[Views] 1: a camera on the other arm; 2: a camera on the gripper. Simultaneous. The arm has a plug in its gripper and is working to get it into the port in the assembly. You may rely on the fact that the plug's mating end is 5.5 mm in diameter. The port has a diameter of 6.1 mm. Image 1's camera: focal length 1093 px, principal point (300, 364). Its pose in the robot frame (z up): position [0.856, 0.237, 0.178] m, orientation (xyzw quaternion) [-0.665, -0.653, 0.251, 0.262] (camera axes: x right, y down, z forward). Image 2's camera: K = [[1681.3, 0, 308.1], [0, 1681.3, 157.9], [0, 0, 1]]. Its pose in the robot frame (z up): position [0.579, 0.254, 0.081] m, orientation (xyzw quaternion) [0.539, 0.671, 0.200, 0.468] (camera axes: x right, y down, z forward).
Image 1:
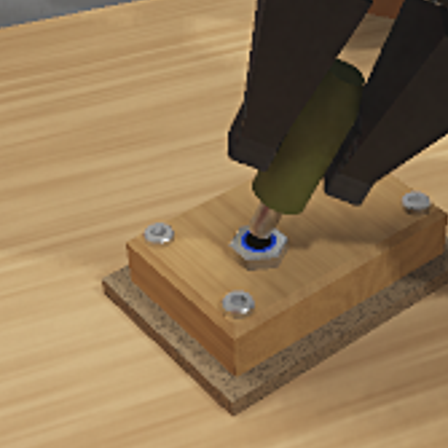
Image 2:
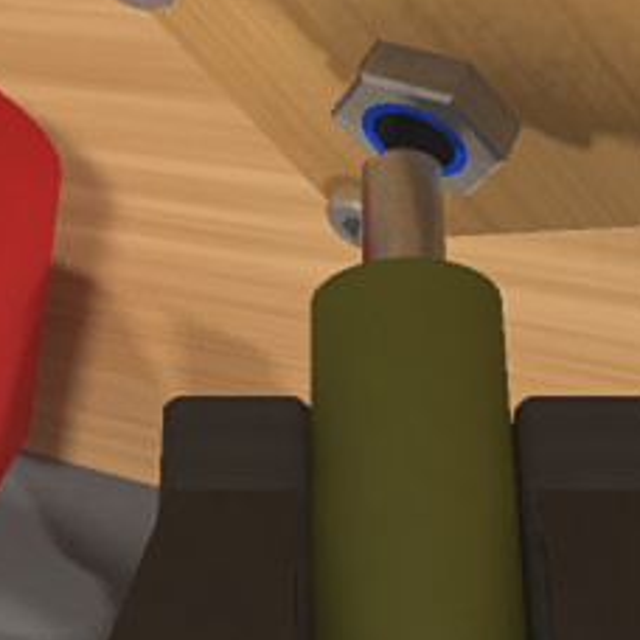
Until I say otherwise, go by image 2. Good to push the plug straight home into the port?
No. Swing the plug's rear end 23° to the left and 7° away from the viewer, pivoting on its tip. Then guide it straight in.
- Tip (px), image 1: (257, 232)
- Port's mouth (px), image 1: (258, 240)
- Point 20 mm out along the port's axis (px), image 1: (256, 165)
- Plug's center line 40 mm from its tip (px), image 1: (340, 83)
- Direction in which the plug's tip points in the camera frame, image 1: [-0.42, 0.64, 0.64]
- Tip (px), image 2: (400, 162)
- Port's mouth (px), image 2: (414, 140)
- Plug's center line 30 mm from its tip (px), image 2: (416, 596)
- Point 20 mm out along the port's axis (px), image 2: (291, 386)
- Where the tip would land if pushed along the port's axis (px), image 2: (412, 138)
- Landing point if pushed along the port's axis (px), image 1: (258, 239)
